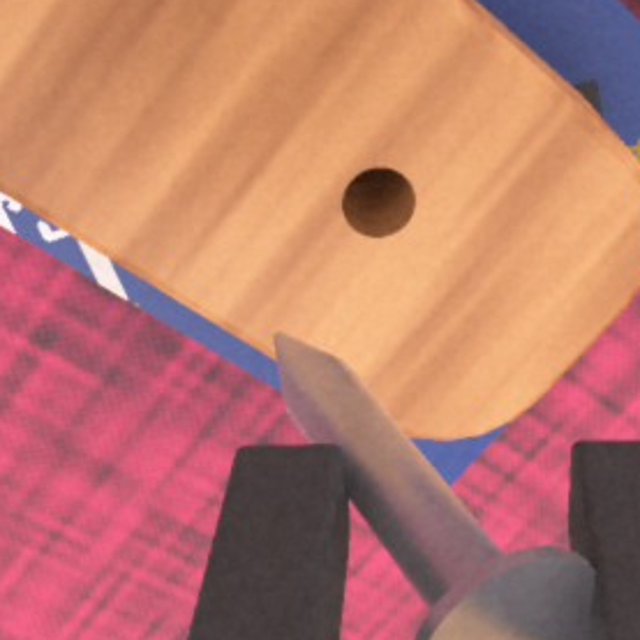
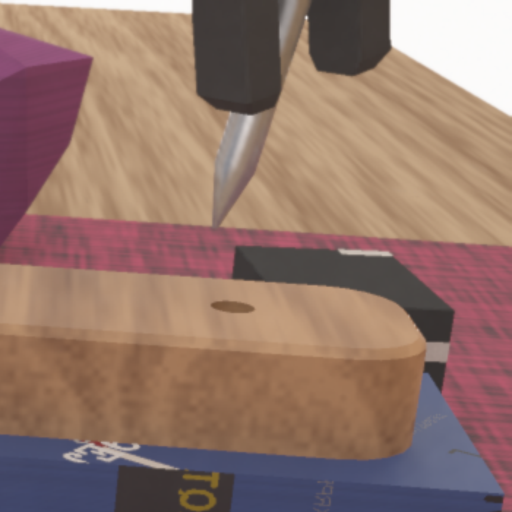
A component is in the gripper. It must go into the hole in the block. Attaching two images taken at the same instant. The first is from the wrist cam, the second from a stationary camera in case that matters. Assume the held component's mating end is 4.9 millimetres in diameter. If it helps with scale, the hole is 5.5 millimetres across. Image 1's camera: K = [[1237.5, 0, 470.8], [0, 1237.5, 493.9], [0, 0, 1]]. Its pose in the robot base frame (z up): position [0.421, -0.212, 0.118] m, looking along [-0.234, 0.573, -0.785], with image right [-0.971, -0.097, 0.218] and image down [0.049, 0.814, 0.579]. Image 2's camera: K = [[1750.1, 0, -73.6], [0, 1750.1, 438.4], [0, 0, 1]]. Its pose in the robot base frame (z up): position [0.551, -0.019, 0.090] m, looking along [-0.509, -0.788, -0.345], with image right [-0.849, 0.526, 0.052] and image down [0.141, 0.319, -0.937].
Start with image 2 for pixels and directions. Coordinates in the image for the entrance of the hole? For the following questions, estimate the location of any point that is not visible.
[232, 307]

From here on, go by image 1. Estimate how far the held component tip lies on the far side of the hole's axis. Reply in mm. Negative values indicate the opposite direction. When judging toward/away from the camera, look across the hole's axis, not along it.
1.9

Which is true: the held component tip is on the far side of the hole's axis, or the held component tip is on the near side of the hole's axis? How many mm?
1.9 mm to the far side

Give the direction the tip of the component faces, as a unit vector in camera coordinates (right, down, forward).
[-0.47, -0.56, 0.69]

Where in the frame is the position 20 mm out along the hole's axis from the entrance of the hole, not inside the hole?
[431, 331]

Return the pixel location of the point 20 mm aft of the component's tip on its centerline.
[406, 503]

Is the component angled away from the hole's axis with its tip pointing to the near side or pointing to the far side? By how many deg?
5.3 degrees to the near side

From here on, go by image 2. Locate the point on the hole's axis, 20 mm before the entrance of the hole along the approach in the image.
[251, 147]

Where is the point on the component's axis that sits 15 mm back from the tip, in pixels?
[255, 103]

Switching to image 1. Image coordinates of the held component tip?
[278, 335]

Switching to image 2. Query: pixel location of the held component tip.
[214, 228]

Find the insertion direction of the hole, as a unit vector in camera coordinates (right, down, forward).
[-0.05, 0.94, 0.35]

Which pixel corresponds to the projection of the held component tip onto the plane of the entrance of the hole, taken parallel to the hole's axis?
[204, 324]

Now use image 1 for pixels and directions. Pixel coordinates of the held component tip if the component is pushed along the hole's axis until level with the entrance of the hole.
[263, 260]

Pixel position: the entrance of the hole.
[379, 203]
